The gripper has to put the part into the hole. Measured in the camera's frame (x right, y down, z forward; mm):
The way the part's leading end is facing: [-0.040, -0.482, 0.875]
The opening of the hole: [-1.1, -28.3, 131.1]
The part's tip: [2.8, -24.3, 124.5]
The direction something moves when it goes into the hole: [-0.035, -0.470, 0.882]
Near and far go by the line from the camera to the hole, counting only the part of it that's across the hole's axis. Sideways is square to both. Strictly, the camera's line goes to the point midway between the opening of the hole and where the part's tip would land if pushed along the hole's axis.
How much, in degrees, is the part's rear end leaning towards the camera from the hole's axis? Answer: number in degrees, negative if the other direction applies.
-0.8

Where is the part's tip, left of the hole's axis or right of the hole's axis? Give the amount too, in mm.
4 mm right

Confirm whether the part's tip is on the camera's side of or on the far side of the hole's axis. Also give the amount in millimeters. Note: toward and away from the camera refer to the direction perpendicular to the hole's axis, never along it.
1 mm to the far side
